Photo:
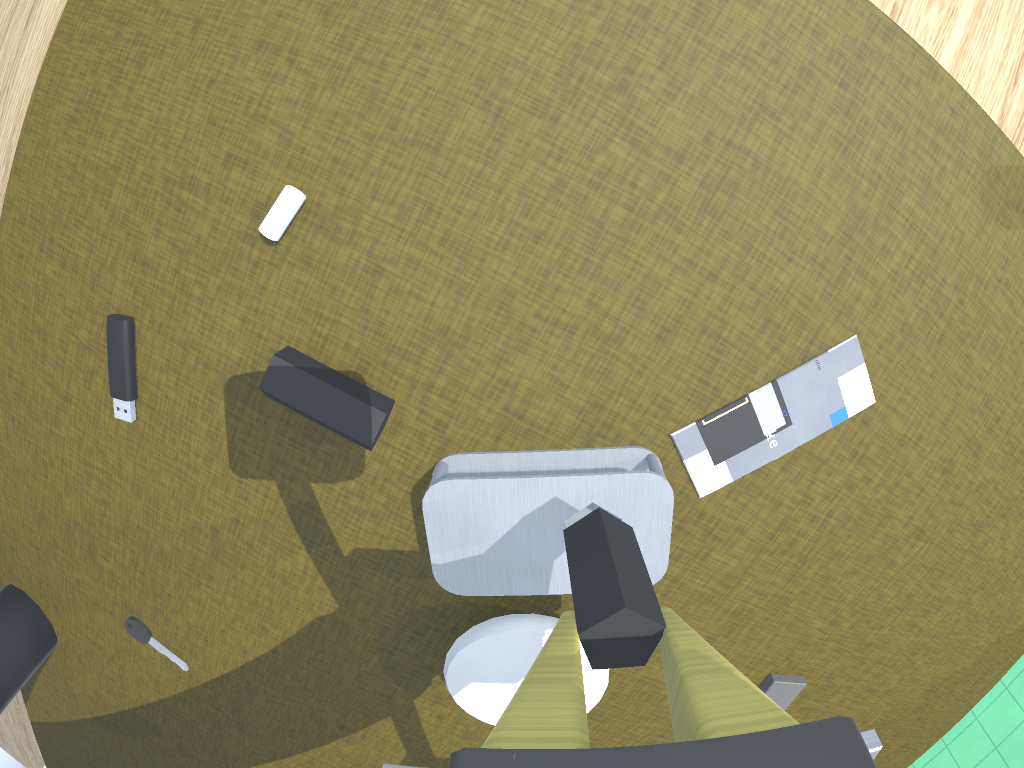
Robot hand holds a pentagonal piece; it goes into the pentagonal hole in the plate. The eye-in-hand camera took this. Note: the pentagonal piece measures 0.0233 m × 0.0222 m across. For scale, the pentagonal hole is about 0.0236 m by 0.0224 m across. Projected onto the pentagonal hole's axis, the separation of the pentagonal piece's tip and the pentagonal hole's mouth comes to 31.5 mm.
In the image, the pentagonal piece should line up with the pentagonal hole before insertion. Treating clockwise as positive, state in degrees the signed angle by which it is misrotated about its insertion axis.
+2°
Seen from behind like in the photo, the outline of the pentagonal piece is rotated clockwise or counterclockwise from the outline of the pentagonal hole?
clockwise
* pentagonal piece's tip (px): (597, 538)
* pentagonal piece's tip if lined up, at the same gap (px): (599, 577)
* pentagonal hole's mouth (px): (592, 528)
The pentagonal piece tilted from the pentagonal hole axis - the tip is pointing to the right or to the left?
left
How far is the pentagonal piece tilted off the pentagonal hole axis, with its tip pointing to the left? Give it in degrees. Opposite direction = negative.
2
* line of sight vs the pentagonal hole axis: 34°
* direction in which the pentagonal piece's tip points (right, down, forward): [-0.02, -0.29, 0.96]
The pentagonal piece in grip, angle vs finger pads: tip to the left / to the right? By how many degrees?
left, 2°
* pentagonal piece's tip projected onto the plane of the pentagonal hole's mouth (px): (590, 492)
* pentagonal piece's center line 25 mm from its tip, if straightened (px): (604, 584)
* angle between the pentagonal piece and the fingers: 3°
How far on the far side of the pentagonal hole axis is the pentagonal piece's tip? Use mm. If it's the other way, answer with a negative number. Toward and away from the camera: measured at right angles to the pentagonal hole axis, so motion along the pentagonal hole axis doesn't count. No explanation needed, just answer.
-16.9
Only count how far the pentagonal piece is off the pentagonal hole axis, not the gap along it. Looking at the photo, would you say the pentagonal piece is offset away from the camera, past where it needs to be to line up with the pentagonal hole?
No
